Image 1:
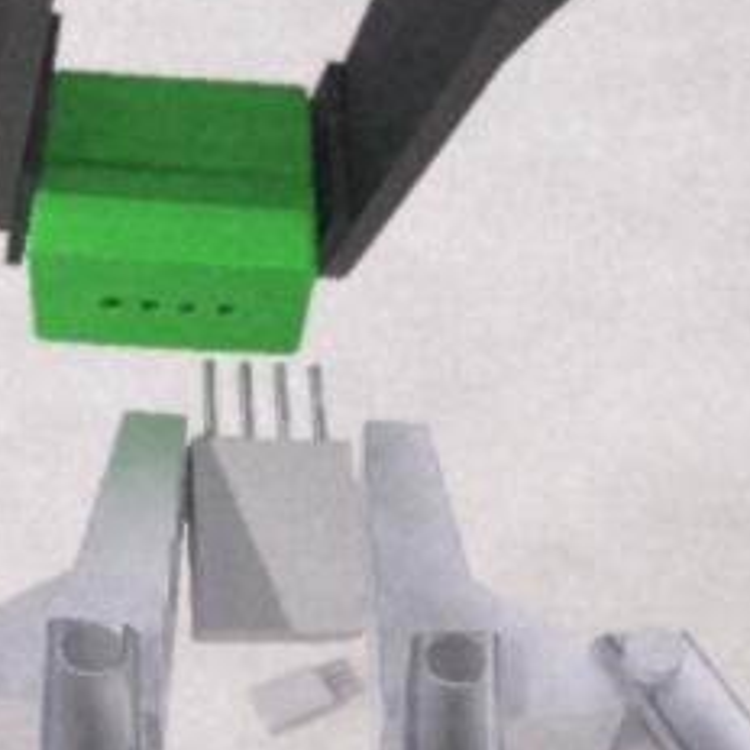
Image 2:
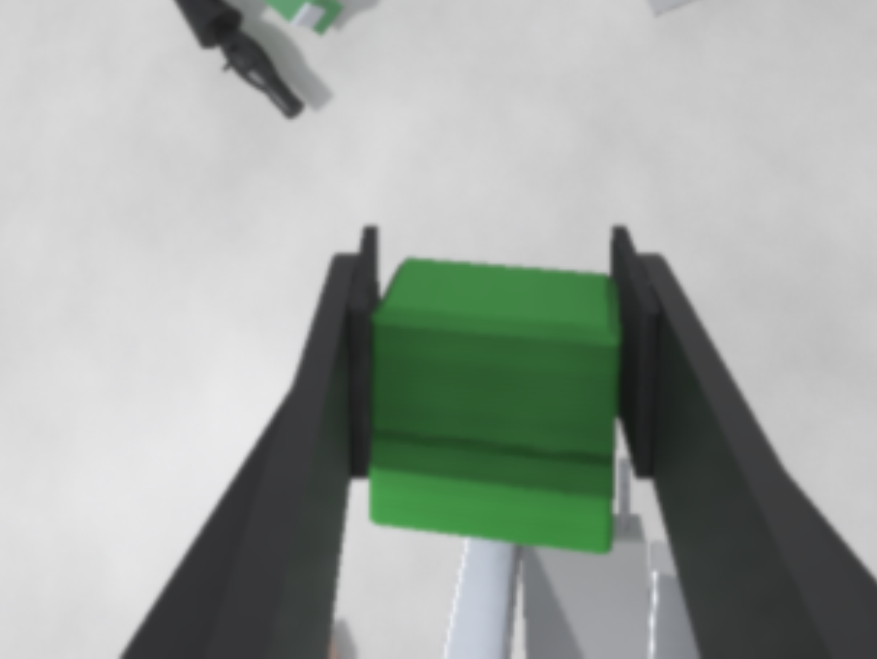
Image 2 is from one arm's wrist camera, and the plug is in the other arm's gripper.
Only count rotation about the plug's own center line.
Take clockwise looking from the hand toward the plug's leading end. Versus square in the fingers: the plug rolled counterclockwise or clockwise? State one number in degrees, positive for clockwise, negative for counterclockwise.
11.0
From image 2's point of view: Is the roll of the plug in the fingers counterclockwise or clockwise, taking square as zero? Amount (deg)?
counterclockwise, 11.0°
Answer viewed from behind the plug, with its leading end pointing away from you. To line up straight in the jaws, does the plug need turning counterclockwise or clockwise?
counterclockwise
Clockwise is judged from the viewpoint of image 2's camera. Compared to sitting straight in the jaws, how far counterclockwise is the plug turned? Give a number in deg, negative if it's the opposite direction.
11.0
